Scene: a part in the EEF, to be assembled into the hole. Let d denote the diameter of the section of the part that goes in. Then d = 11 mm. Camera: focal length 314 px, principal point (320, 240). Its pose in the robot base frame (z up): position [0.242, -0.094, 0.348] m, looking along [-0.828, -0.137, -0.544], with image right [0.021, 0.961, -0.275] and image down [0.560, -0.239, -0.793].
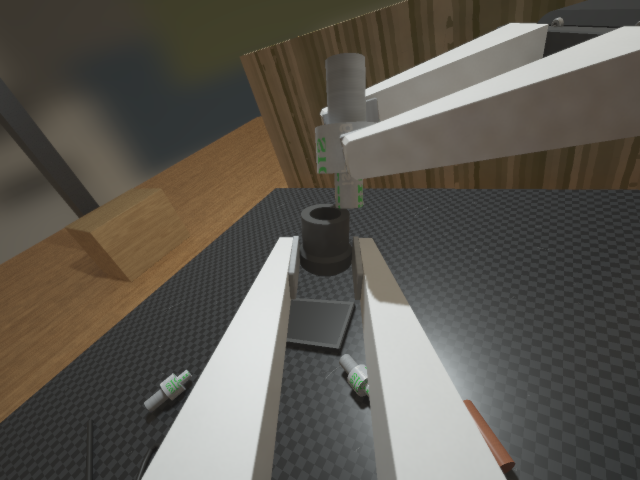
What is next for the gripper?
Tilt the part's tail end 2.8° right and 16.7° to the near side, pivoting on its tip. Shift the part 9.5 mm left and 2.8 mm to the near side. Then push it straight in.
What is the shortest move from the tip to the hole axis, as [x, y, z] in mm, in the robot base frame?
[2.1, -9.3, 2.7]
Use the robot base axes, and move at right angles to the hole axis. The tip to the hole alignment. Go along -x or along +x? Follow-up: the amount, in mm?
2.1 mm +x
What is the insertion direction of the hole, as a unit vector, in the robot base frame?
[0.08, -0.26, -0.96]
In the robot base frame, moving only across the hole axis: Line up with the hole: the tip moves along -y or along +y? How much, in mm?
9.3 mm -y
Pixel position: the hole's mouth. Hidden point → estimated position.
(325, 213)
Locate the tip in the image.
(349, 206)
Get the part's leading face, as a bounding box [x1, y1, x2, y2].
[336, 205, 362, 208]
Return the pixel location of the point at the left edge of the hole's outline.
(309, 213)
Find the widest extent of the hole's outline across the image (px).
32
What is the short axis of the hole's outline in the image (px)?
13
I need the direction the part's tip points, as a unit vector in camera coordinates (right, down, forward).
[0.05, 0.97, 0.22]
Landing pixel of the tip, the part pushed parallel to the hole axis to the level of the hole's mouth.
(349, 210)
